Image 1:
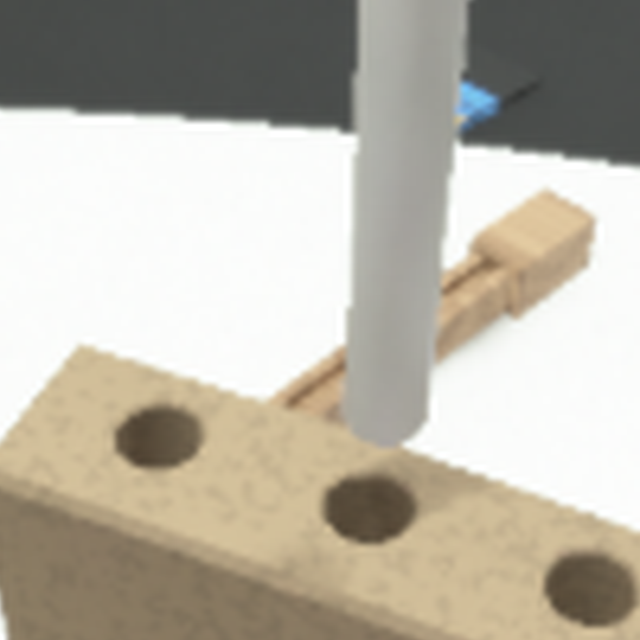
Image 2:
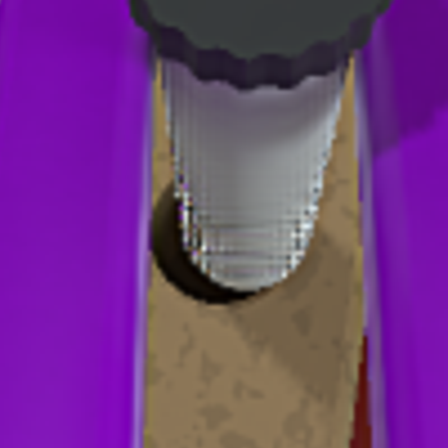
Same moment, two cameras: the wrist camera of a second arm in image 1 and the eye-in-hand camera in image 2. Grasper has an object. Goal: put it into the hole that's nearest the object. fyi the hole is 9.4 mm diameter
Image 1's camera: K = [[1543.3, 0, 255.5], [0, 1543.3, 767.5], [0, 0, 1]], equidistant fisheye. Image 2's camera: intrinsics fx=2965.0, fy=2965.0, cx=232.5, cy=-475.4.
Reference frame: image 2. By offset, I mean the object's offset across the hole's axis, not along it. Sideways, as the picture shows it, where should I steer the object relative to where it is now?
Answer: Further left
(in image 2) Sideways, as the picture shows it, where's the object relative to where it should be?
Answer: Too far right
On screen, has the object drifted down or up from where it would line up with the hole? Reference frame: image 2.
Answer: Down
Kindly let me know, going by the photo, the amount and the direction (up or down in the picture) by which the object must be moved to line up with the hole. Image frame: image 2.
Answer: Up, 1 mm
